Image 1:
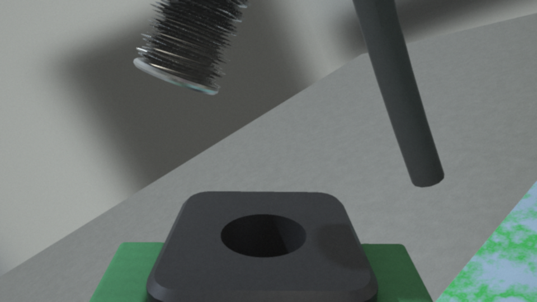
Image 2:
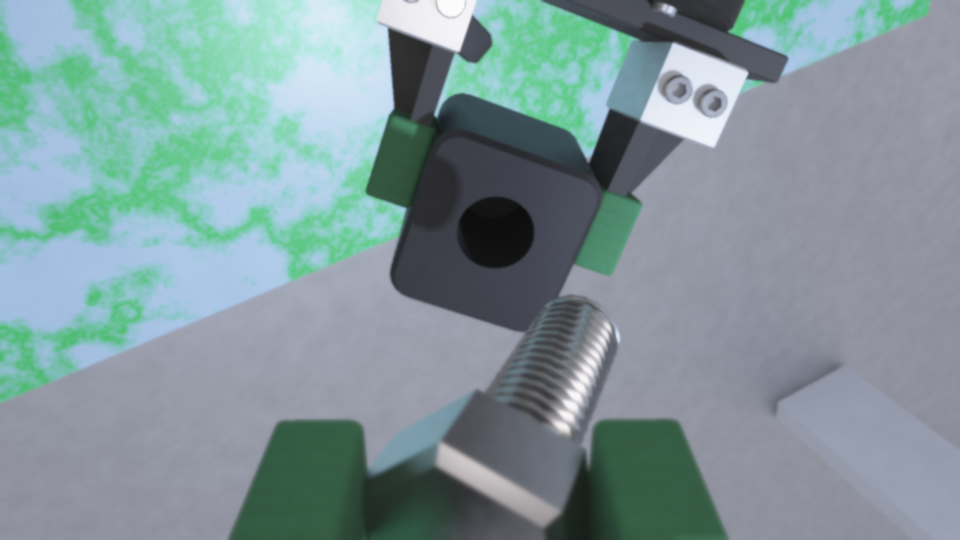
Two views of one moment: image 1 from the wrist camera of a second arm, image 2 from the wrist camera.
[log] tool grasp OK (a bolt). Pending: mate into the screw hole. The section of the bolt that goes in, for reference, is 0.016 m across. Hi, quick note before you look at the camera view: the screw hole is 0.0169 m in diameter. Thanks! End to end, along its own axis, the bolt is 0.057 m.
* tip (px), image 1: (176, 79)
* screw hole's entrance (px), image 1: (263, 233)
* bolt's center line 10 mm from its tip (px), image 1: (194, 25)
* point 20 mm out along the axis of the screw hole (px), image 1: (264, 135)
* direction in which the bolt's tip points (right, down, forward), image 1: [-0.36, 0.91, 0.19]
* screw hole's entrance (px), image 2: (495, 233)
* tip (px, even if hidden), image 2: (577, 333)
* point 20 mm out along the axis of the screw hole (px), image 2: (498, 273)
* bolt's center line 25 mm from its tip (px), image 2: (538, 406)
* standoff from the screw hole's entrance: 29.6 mm
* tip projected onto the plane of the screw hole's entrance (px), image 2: (559, 264)
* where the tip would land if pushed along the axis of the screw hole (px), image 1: (184, 227)

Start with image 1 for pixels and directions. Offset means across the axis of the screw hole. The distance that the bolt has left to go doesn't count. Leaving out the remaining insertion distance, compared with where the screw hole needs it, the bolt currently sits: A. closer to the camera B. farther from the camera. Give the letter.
B

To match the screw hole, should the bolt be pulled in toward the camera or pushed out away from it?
Pulled in

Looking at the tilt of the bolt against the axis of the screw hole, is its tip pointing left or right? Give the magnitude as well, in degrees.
21.2° left

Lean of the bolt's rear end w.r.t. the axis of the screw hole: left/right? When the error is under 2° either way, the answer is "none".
right

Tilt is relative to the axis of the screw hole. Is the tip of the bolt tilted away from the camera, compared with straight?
No

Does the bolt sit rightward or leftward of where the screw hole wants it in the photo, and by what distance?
Leftward, 15.5 mm
